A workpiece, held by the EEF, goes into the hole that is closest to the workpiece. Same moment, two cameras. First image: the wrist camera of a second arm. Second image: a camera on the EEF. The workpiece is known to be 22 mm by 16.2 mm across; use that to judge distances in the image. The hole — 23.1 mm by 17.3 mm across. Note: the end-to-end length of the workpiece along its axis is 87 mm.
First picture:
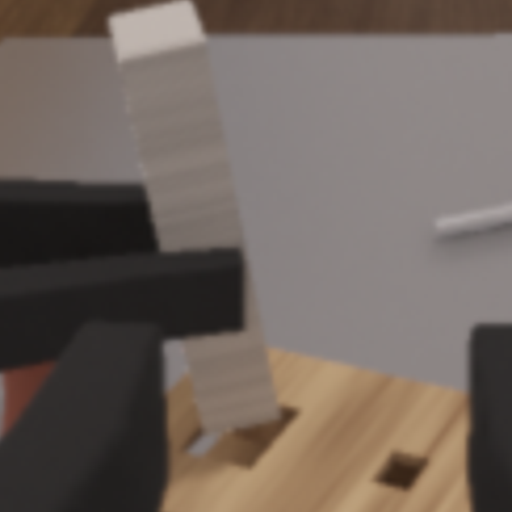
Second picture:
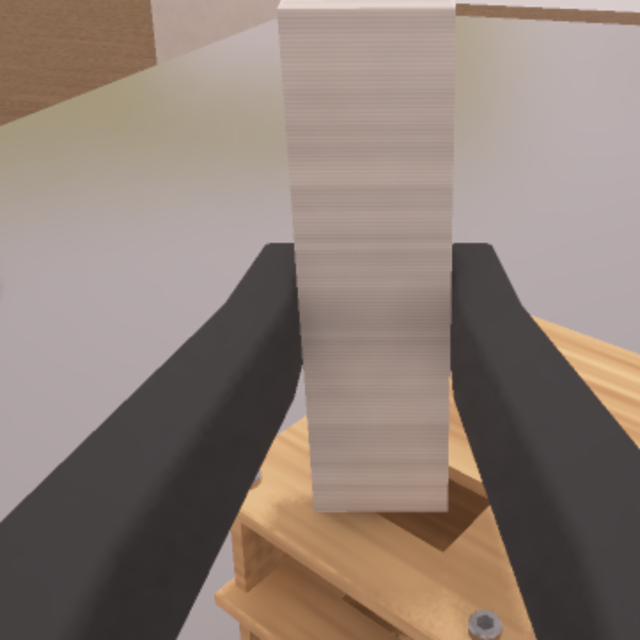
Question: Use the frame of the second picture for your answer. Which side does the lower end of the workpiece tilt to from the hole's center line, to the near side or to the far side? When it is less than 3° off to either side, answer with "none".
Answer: far side
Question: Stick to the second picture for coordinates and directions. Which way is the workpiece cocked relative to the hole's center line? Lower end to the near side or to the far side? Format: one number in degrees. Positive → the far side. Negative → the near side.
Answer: 6
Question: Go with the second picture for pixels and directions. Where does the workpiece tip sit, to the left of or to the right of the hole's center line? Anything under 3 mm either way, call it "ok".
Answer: left
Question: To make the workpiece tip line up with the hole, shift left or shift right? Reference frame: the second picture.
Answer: right
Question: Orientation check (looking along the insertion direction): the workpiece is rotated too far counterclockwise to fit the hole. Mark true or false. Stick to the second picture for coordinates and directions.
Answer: True
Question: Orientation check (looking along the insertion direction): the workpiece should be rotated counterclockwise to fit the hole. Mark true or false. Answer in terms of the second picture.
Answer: False
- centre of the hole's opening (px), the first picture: [241, 429]
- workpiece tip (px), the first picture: [235, 401]
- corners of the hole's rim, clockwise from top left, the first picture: [232, 392], [302, 410], [250, 469], [178, 449]
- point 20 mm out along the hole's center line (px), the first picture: [233, 350]
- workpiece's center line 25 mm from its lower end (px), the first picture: [213, 302]
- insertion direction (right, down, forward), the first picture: [0.03, 0.90, 0.43]
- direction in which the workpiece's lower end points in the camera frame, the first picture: [0.13, 0.88, 0.45]
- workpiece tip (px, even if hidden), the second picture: [382, 477]
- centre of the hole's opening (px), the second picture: [419, 491]
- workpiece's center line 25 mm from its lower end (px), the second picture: [379, 362]
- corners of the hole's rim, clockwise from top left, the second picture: [336, 490], [398, 440], [501, 492], [443, 552]
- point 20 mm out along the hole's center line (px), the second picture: [419, 394]
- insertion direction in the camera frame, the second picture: [0.00, 0.94, 0.33]
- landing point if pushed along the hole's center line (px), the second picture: [382, 491]
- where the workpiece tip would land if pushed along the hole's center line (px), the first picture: [236, 412]
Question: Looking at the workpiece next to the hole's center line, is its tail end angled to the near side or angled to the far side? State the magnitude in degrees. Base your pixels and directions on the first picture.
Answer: 0°
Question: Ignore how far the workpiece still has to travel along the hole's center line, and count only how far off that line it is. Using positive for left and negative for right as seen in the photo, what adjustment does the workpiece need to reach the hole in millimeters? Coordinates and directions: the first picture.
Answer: -1 mm
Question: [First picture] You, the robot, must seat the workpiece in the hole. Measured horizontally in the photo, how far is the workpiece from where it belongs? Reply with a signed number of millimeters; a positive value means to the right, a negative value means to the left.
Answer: -1 mm
